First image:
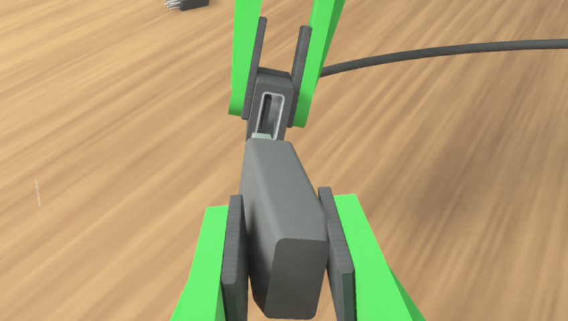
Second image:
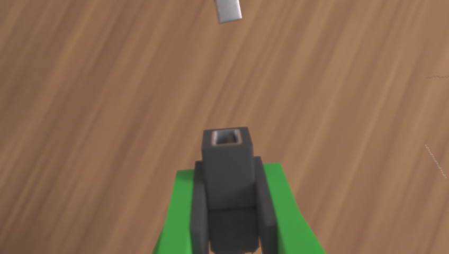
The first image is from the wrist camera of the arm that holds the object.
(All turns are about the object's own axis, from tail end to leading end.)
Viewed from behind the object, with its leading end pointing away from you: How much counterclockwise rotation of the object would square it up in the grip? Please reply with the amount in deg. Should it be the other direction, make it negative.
14
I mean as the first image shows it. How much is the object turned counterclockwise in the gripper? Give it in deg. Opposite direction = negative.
-14
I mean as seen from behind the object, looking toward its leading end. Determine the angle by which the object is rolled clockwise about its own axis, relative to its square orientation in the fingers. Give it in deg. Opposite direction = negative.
14
